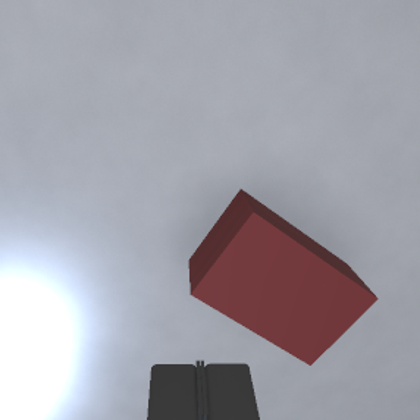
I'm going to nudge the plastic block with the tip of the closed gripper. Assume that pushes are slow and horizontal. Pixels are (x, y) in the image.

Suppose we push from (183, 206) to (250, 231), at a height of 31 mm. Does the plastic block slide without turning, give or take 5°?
No.
